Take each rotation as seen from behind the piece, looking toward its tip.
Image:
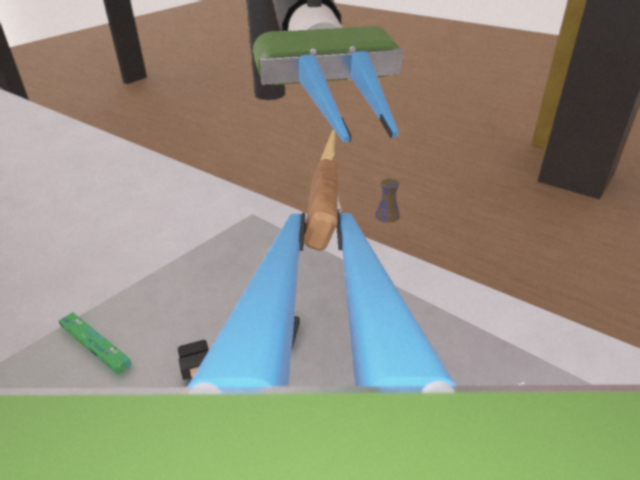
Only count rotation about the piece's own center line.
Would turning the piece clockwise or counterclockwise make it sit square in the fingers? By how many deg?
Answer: Counterclockwise, 22°
